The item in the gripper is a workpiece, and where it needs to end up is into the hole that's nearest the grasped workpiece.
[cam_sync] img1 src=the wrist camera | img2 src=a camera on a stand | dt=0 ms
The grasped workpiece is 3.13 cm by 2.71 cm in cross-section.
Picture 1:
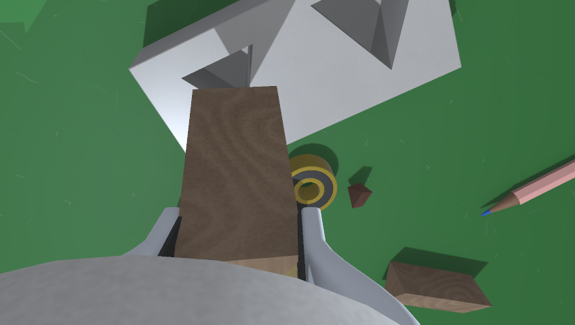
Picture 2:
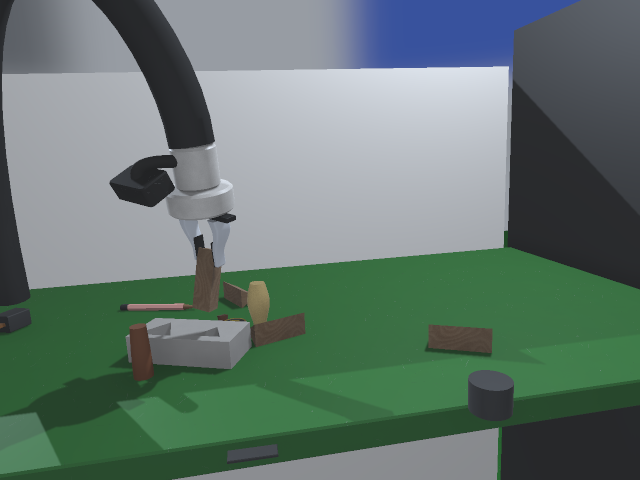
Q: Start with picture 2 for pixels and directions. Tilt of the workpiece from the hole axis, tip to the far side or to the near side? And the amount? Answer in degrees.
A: 7° to the near side
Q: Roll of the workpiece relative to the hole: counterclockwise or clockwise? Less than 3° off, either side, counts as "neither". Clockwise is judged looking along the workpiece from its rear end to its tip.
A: Clockwise
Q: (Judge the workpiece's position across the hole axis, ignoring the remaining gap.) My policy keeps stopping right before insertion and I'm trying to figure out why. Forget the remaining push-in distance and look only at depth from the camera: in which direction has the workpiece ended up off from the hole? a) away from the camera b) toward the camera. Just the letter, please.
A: a
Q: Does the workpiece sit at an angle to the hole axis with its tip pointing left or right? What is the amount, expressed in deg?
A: 10° left
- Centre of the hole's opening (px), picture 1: (227, 81)
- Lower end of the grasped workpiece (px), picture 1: (236, 107)
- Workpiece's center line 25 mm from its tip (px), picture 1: (238, 149)
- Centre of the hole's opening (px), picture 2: (210, 332)
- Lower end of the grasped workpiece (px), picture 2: (206, 309)
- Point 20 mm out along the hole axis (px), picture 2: (208, 317)
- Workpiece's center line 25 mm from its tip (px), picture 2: (208, 289)
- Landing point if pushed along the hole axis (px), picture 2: (208, 332)
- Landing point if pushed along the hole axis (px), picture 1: (235, 81)
